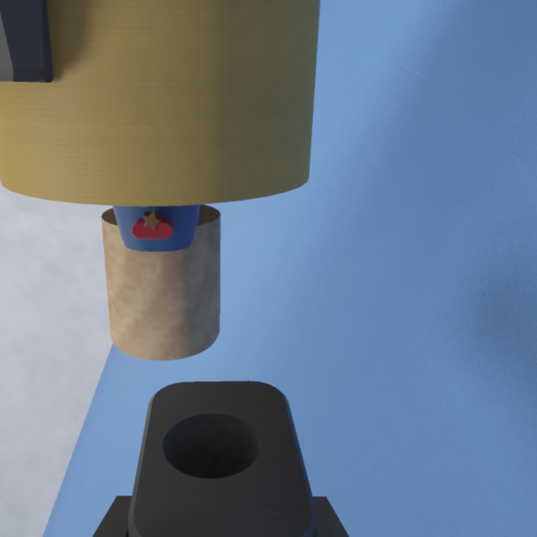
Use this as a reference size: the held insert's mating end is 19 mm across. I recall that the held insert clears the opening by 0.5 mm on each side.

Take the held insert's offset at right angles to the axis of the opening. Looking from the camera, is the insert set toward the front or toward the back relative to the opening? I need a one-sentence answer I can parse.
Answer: It is set toward the front.

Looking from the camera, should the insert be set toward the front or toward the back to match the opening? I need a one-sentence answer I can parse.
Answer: It should be set toward the back.

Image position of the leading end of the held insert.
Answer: (166, 334)

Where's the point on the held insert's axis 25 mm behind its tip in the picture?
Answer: (161, 194)

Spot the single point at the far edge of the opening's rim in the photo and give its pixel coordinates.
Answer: (209, 413)

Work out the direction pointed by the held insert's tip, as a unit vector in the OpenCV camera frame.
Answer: [-0.01, 0.94, 0.34]

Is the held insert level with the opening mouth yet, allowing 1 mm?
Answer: No

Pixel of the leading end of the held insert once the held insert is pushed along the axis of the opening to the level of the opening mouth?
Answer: (170, 461)

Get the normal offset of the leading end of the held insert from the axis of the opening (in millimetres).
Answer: 9.6
